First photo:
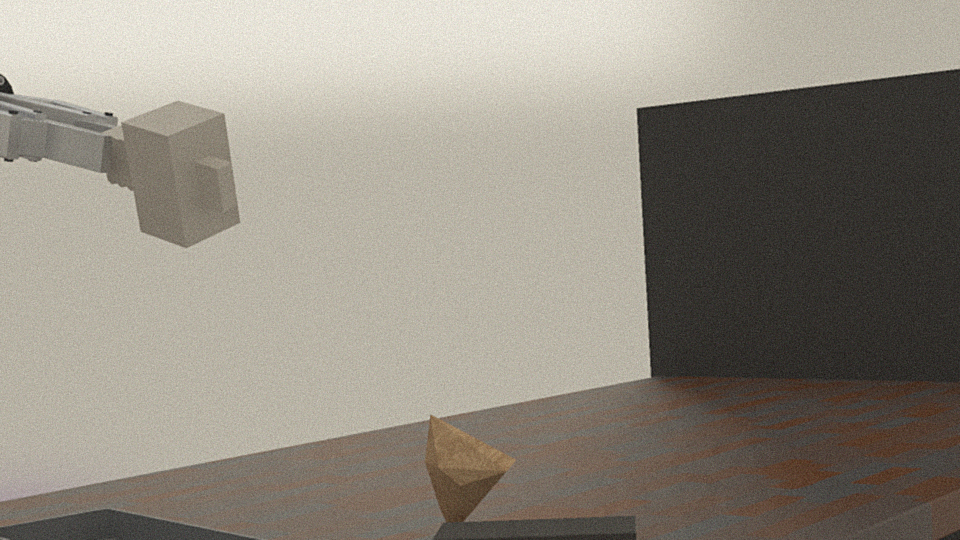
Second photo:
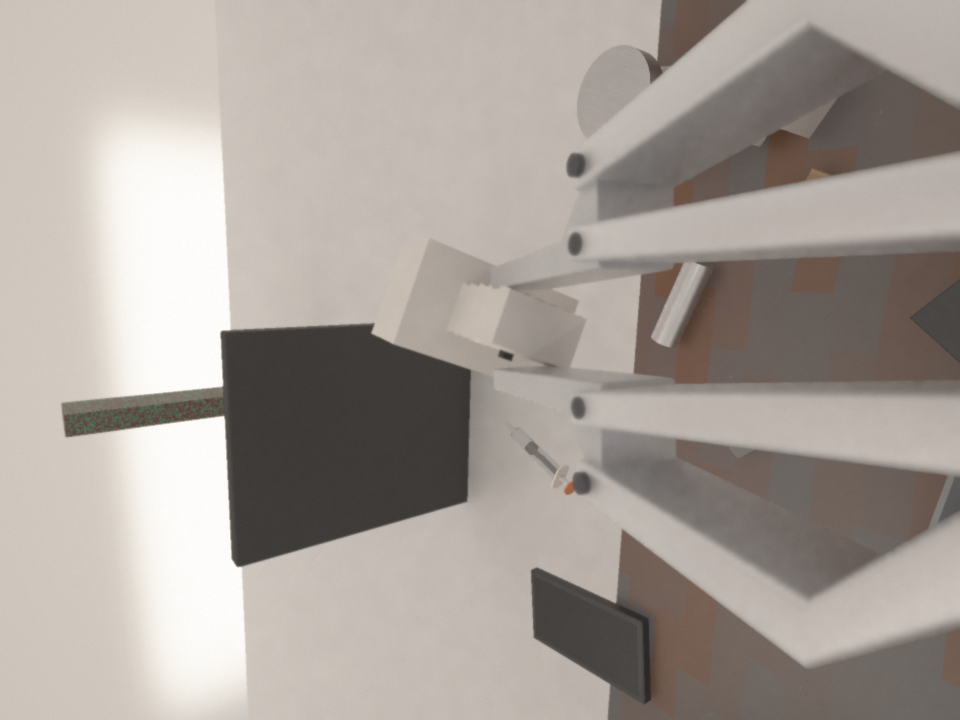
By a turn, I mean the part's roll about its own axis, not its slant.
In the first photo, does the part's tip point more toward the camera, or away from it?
toward
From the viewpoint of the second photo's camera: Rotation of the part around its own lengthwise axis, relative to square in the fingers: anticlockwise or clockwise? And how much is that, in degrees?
20.0 deg clockwise
